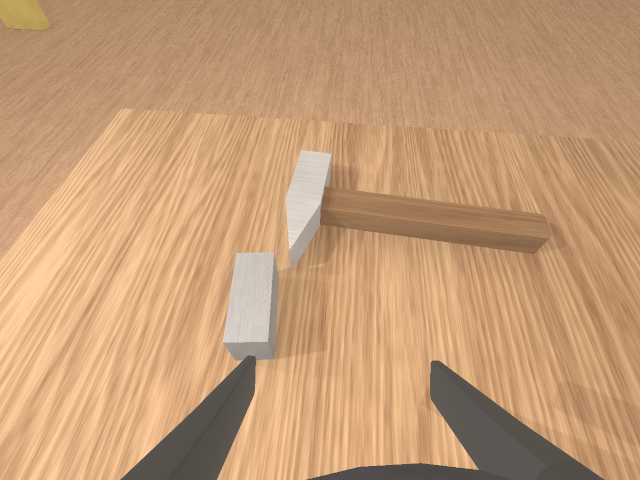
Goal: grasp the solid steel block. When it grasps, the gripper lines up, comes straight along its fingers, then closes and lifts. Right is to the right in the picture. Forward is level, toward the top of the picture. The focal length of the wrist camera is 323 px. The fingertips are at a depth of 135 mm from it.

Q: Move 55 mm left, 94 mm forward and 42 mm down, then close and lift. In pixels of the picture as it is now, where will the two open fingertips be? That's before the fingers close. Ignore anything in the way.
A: (201, 246) and (306, 248)

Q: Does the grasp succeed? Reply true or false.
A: false

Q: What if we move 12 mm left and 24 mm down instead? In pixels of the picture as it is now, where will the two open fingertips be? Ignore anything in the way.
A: (238, 386) and (390, 391)

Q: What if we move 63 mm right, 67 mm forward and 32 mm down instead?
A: (377, 273) and (494, 276)

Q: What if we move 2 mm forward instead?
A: (255, 369) and (429, 374)

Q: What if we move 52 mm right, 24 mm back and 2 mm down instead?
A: (386, 441) and (578, 446)

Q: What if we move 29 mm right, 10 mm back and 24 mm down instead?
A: (323, 409) and (481, 414)

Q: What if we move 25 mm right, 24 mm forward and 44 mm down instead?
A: (316, 348) and (444, 351)

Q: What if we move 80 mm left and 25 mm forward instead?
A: (87, 316) and (245, 320)

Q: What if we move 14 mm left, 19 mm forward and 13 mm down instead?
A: (236, 339) and (386, 343)
